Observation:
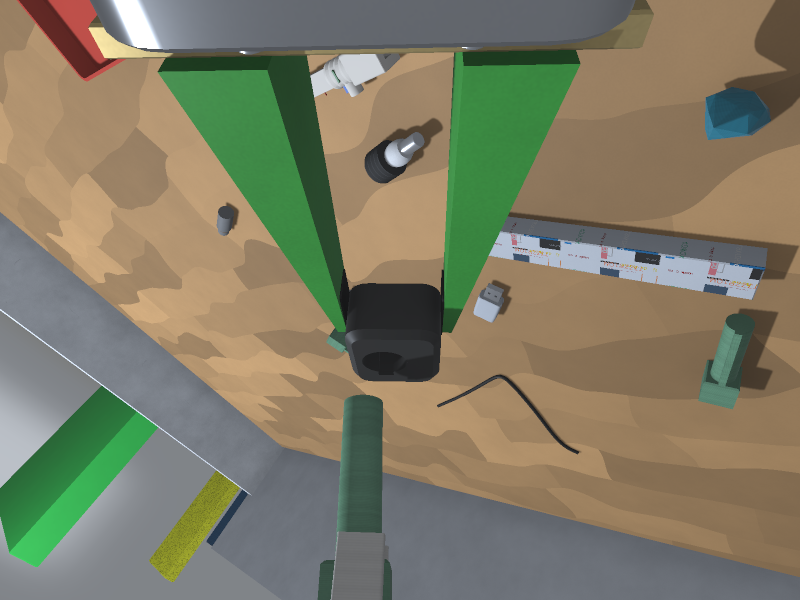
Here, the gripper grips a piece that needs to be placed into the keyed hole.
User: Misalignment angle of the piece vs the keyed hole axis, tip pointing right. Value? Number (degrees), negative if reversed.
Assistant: -2

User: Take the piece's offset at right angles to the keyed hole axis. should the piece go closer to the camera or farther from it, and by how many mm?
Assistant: closer to the camera, 12.1 mm

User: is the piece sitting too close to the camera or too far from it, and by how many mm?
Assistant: too far from the camera, 12.1 mm

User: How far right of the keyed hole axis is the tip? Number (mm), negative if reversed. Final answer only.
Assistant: -6.2

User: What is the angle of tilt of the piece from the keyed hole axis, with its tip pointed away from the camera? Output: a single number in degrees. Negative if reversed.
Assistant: 2

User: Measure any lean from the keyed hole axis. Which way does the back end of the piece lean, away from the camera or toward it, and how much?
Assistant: Toward the camera, 2 degrees.
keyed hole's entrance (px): (384, 362)
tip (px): (363, 402)
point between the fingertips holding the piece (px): (365, 540)
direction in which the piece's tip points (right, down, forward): [-0.01, -0.81, 0.58]
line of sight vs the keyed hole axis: 64°
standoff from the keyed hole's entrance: 9.9 mm
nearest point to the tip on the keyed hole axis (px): (383, 389)
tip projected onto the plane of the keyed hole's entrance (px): (365, 376)
